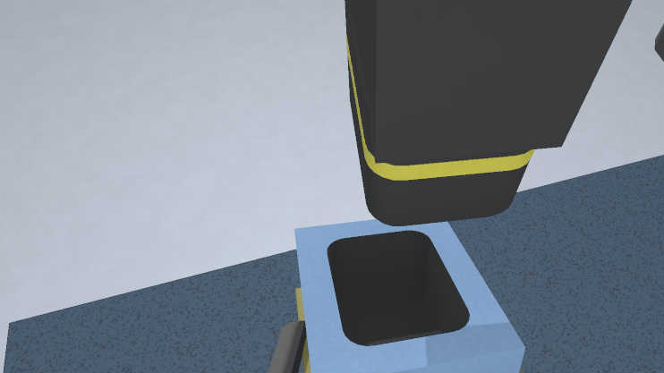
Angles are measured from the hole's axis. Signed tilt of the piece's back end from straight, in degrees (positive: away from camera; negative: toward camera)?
-22°
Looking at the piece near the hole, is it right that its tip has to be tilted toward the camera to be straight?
Yes
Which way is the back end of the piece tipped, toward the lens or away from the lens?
Toward the lens
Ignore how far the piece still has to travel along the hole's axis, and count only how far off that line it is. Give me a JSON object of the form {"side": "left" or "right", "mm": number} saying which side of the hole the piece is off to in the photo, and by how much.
{"side": "right", "mm": 4.5}
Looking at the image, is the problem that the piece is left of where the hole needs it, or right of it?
It's right of it.
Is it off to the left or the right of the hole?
right
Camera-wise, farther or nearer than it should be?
Farther
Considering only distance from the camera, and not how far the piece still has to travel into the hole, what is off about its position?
It is too far from the camera
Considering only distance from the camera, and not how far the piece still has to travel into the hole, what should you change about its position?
Move it closer to the camera
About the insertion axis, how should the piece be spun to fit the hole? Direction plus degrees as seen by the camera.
CCW 4°
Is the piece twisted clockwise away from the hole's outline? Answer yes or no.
Yes
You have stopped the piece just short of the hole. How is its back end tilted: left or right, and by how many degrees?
Right, 2°
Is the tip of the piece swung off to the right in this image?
No.
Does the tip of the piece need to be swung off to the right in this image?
Yes.
